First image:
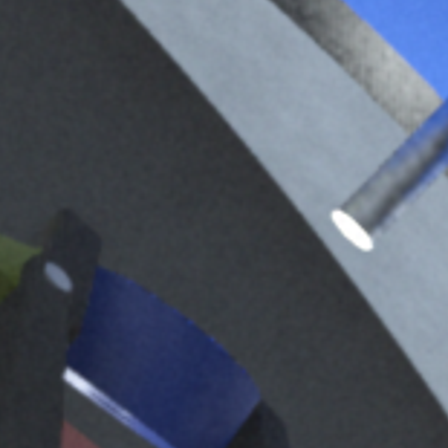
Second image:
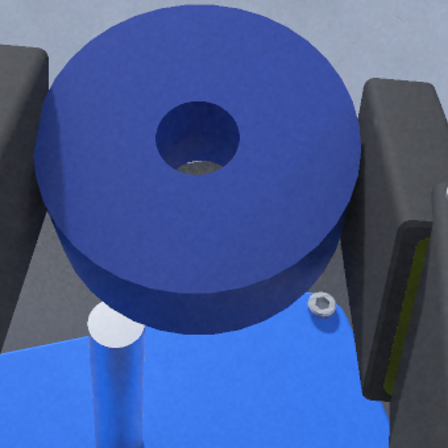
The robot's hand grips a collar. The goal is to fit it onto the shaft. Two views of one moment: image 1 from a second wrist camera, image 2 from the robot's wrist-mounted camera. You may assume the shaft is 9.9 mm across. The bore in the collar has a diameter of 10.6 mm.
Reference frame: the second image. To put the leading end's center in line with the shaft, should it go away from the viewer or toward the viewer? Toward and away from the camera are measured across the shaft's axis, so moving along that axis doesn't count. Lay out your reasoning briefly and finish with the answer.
The second image: leading end at [200, 194], shaft at [116, 322]
The first image: leading end at [166, 332], shaft at [352, 230]
Let g be the gap along the axis, d the offset away from the second image's camera, and s the offset to the right in the second image
s ≈ 12.5 mm
In the second image it looks 17.4 mm out along the axis: 0.51 g + 0.86 d - 0.06 s = 17.4
In the first image it looks 36.3 mm out along the axis: 0.96 g + 0.25 d - 0.1 s = 36.3
Solving: g = 39.8 mm, d = -2.5 mm
So: away

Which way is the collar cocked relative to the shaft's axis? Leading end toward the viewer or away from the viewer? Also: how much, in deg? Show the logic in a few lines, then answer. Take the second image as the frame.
If it were straight, the collar would be seen about 38° from end-on
It's seen about 25° from end-on
Its rear end leans 38 - 25 = 13° toward the viewer, so its leading end points away from the viewer
So: away, 13°

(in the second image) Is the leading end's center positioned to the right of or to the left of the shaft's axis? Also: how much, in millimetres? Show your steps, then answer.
Leading end at [200, 194], shaft at [116, 322]
Gap along the axis ≈ 39.5 mm
Pushed straight on, it lands at [188, 334]
Its miss has a component of 72.0 px to the right
Scale that way ≈ 5.77 px/mm
Offset = 72.0 / 5.77 = 12.5 mm
So: right, 12.5 mm

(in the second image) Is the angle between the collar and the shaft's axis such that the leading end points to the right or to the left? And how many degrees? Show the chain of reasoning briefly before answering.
Leading end at [200, 194]
10 mm back along its center line: [199, 162]
If it were straight, that would be at [205, 148]
The difference has a component of 6.0 px to the left
At about 7.48 px/mm, that's 6.0 / 7.48 = 0.8 mm
Its rear end leans asin(0.8 / 10) = 5° that way, so its leading end points to the right
So: right, 5°
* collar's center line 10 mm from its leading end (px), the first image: [134, 376]
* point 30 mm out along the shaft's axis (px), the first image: [244, 339]
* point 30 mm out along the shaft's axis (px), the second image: [114, 219]
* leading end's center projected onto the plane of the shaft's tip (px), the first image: [316, 183]

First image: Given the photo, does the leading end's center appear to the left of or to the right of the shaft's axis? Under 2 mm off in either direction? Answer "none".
left

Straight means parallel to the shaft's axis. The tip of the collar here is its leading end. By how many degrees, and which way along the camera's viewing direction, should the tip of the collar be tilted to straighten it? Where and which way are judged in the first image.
11° toward the camera

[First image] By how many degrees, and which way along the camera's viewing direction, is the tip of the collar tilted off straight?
11° away from the camera

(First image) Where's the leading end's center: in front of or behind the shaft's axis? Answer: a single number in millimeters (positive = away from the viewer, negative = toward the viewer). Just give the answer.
-6.0
